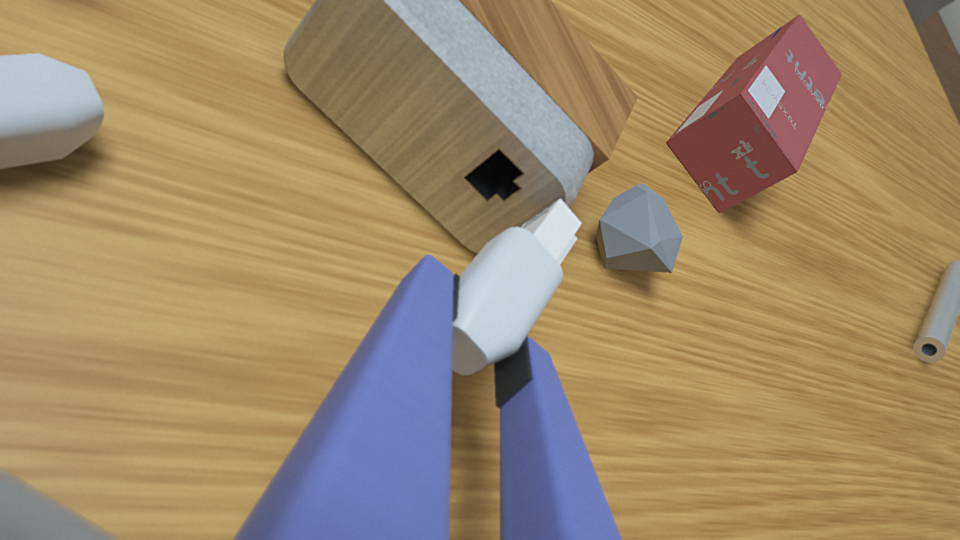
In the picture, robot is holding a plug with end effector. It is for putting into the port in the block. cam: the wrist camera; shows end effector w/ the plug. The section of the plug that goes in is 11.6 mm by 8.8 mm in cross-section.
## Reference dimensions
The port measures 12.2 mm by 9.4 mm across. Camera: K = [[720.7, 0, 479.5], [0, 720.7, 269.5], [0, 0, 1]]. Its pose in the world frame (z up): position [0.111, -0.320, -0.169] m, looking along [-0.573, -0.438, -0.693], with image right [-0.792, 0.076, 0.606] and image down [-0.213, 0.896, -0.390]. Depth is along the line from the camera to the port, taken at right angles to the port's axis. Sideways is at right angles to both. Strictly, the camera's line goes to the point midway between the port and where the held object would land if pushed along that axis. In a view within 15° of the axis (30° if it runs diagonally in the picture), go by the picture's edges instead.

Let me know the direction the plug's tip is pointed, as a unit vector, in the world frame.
[-0.64, -0.77, -0.01]
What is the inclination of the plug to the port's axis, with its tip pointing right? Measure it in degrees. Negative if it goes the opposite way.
6
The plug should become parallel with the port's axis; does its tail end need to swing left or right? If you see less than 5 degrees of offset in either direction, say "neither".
Right
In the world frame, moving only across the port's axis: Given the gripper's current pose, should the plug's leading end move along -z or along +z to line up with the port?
-z
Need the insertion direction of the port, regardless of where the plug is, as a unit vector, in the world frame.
[-0.54, -0.84, 0.00]
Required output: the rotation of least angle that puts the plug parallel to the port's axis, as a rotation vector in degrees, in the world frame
[0, 0, 7]
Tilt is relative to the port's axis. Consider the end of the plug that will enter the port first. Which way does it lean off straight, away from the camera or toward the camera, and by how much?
Away from the camera, 3°
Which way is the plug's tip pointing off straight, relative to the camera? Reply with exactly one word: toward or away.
away
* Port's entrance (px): (493, 175)
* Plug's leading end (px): (552, 223)
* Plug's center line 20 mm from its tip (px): (512, 277)
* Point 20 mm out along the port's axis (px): (455, 232)
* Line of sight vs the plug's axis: 38 degrees
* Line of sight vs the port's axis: 40 degrees
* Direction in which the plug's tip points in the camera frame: [0.44, -0.55, 0.71]
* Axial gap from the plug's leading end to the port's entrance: 4 mm
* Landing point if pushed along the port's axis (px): (558, 210)
